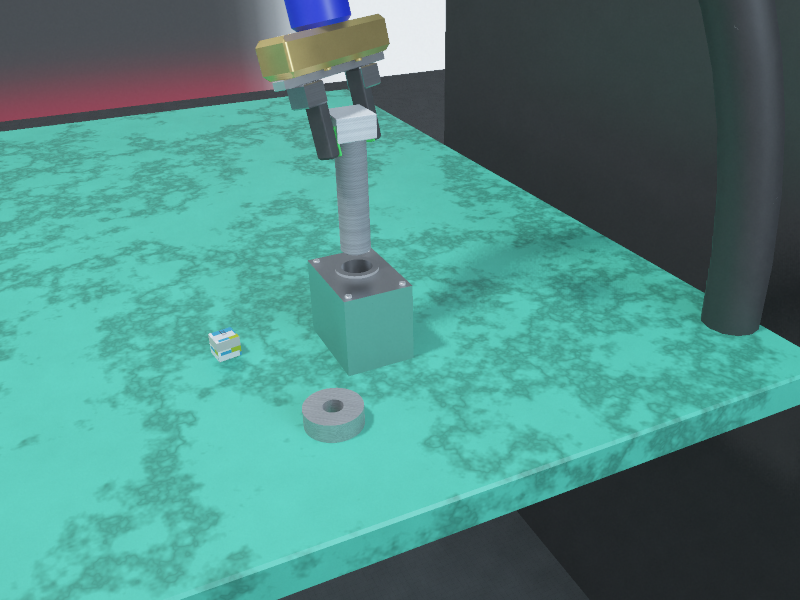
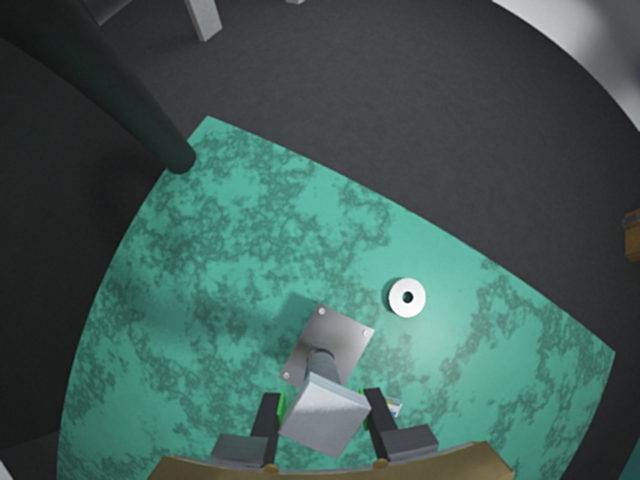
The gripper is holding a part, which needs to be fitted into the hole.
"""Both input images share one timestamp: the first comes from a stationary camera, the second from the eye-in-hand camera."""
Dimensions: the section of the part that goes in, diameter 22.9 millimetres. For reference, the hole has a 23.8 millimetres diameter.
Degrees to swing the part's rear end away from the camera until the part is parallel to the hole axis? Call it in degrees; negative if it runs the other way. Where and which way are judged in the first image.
0
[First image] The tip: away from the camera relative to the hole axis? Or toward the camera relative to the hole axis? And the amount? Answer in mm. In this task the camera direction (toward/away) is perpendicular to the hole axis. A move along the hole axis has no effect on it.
0 mm
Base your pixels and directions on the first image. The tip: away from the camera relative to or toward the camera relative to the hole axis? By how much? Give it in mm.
0 mm
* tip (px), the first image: [355, 249]
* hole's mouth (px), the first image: [356, 266]
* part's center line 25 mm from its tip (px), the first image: [354, 218]
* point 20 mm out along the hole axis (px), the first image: [355, 242]
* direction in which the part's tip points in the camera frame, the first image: [0.02, 0.87, 0.49]
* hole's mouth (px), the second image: [320, 361]
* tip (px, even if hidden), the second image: [320, 365]
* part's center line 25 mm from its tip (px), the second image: [321, 373]
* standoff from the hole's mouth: 14 mm
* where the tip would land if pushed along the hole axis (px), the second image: [320, 361]
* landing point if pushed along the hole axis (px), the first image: [356, 266]
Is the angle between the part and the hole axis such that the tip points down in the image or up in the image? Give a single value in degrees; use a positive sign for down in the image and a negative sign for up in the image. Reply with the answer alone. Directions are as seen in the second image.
0
